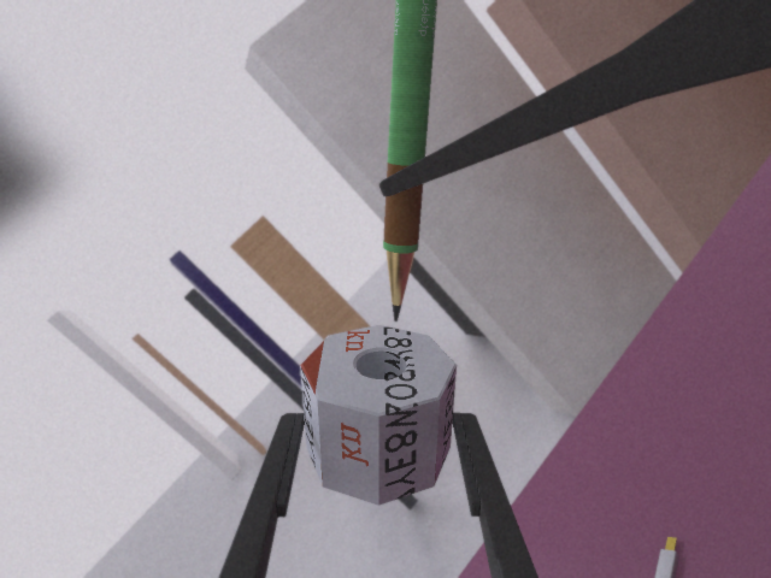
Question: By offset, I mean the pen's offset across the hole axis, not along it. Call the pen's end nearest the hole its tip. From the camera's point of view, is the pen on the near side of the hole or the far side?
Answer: The far side.

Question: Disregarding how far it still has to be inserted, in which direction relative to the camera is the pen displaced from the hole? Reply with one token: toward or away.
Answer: away

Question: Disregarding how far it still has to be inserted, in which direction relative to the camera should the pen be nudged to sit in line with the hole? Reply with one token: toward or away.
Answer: toward

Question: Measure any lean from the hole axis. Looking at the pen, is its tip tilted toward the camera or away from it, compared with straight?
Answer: toward

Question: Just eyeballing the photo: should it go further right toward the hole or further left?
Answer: It should go further left.

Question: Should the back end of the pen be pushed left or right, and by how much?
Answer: Left, 2.6°

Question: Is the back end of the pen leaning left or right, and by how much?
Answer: Right, 2.6°

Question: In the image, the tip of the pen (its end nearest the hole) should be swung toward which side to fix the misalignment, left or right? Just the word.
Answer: right
